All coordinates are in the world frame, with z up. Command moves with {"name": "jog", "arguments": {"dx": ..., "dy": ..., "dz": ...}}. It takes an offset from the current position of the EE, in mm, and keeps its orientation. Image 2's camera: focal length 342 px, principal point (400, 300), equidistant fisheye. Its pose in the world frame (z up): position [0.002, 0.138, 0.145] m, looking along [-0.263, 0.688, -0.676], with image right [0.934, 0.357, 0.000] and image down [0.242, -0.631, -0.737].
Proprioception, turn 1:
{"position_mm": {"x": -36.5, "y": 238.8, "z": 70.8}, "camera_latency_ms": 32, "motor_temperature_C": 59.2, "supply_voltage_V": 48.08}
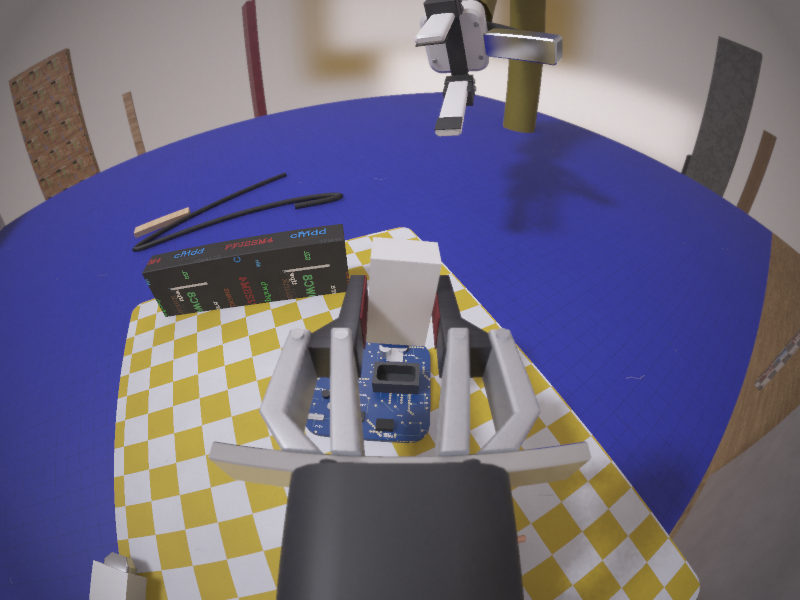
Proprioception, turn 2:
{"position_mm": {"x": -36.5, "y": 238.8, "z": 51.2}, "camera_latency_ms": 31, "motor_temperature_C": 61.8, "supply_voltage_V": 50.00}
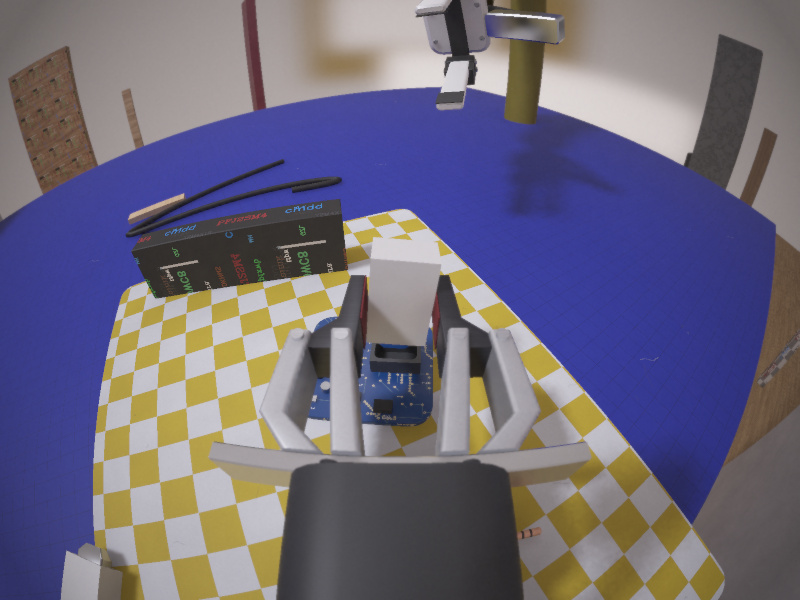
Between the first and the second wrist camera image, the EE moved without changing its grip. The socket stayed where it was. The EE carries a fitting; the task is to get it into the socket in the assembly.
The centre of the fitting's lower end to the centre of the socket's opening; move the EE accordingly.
{"name": "jog", "arguments": {"dx": -1.5, "dy": 5.5, "dz": -11.5}}

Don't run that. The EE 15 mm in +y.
{"name": "jog", "arguments": {"dx": 0.0, "dy": 15.0, "dz": 0.0}}
